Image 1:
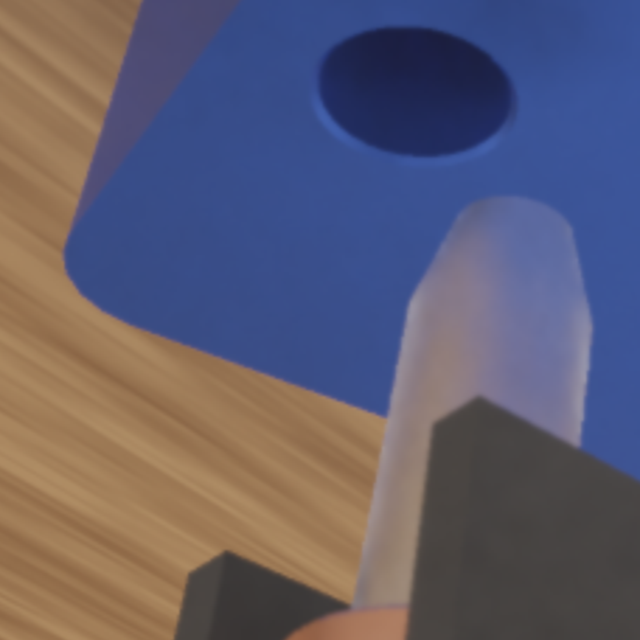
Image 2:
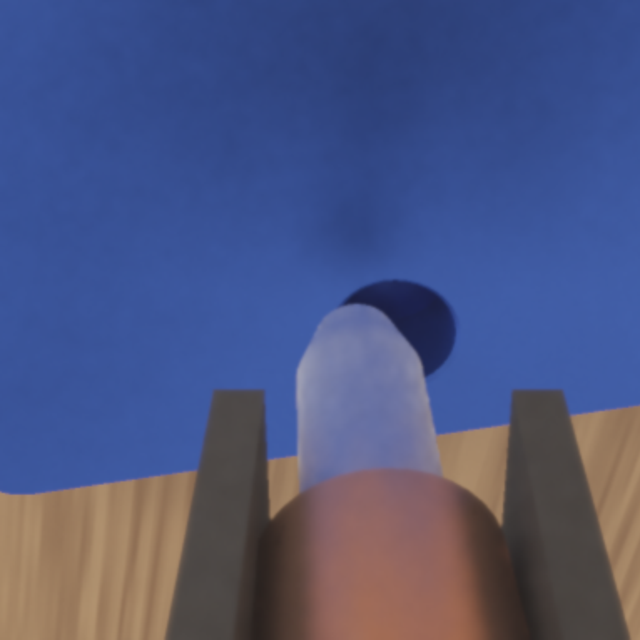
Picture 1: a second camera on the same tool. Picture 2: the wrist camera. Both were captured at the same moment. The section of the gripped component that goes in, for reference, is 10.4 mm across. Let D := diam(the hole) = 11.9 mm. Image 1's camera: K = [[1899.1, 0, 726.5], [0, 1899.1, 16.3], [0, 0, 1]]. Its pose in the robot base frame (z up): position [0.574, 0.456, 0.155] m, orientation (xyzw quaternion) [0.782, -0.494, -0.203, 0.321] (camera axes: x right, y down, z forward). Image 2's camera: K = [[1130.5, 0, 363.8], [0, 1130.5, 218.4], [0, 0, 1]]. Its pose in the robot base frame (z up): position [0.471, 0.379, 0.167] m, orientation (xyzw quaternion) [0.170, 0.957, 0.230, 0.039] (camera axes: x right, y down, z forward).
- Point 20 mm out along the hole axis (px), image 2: [401, 473]
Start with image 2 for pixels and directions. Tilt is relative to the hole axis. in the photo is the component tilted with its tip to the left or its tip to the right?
left
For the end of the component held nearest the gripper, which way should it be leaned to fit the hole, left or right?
left
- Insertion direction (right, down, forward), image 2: [0.00, -0.45, 0.89]
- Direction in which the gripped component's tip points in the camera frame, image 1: [0.05, -0.73, 0.68]
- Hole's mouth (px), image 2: [394, 336]
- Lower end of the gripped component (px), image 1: [513, 231]
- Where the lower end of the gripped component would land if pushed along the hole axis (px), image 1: [525, 115]
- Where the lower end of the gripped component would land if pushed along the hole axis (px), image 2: [355, 284]
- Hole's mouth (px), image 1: [414, 99]
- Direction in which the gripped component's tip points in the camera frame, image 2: [-0.07, -0.45, 0.89]
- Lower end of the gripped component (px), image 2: [355, 338]
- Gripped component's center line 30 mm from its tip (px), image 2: [384, 599]
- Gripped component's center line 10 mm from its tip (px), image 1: [491, 378]
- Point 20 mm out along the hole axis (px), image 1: [370, 370]
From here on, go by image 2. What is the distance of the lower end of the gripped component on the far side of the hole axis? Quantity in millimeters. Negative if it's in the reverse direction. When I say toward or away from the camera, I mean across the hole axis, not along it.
-5.9
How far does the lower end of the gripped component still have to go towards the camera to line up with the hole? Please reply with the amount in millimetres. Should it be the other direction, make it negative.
-5.9
